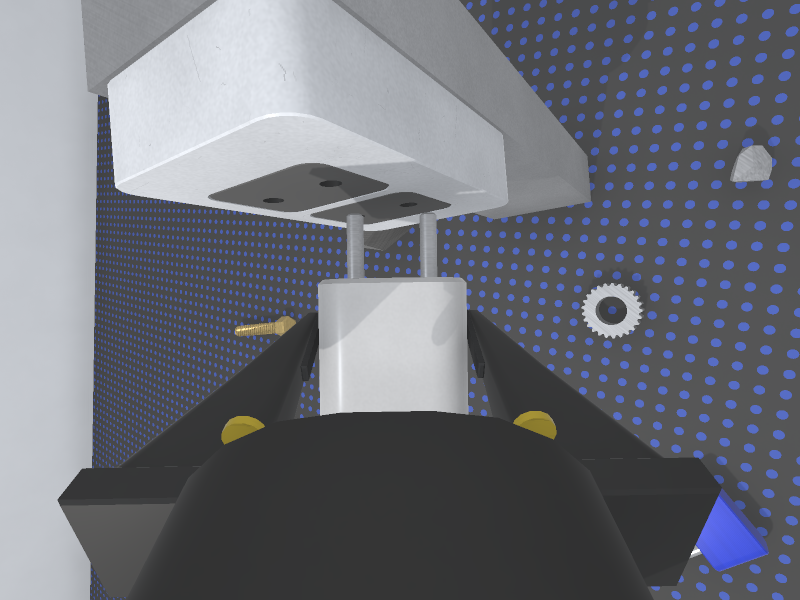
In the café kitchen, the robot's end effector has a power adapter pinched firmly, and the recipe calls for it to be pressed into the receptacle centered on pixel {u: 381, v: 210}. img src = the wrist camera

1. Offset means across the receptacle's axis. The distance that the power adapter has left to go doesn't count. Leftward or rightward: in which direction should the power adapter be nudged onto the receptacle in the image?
Leftward
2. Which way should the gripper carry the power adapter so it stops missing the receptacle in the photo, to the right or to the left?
It should carry it to the left.
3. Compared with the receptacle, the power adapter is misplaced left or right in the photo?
Right
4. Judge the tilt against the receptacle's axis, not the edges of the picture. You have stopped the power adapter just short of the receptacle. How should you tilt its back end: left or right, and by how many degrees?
Right, 4°
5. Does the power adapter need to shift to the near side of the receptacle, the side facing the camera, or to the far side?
far
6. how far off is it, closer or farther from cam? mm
closer, 16 mm
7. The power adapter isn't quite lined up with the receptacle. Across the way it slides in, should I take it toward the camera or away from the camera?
away
